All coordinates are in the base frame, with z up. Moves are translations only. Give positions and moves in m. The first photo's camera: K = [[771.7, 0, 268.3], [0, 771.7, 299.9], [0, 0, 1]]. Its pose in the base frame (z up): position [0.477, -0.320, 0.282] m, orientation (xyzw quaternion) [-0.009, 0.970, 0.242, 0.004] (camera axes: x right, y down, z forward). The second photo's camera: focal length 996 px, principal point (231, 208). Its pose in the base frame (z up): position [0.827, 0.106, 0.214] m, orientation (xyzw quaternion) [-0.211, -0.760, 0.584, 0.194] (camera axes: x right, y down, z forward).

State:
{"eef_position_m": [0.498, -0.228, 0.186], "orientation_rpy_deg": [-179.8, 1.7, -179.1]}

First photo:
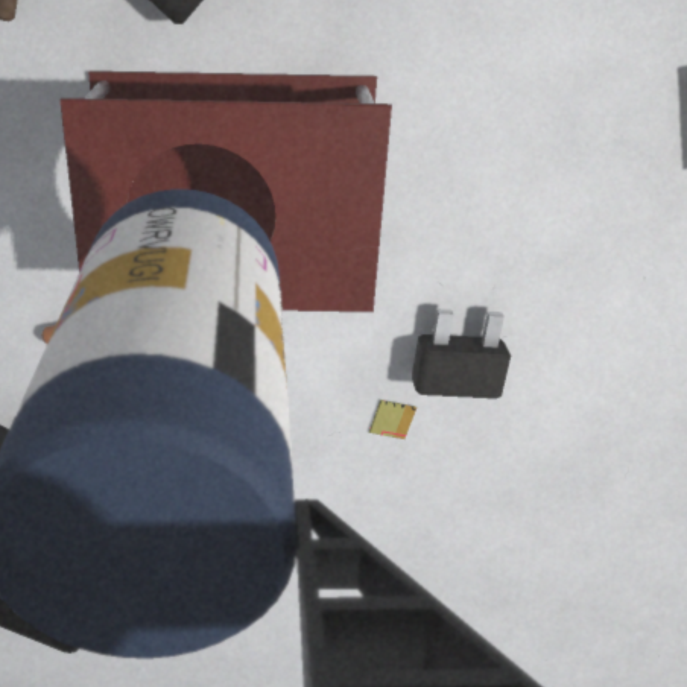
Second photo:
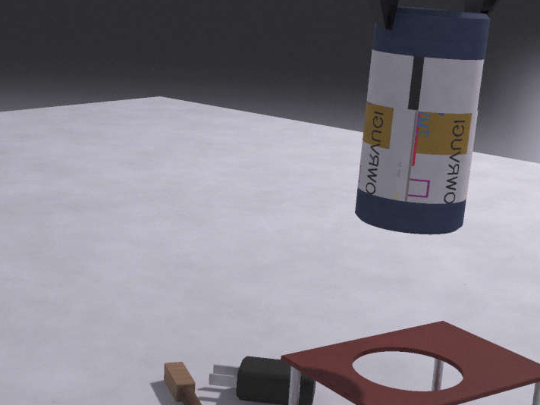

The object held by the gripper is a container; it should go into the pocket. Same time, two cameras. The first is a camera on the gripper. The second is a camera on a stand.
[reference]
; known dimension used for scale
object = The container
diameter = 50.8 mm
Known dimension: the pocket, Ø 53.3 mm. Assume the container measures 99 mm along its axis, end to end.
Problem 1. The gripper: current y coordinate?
-0.228
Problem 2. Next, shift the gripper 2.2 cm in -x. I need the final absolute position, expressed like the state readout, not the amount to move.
[0.476, -0.228, 0.186]
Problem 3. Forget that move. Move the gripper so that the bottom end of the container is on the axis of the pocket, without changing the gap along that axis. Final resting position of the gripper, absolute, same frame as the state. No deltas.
[0.500, -0.217, 0.186]
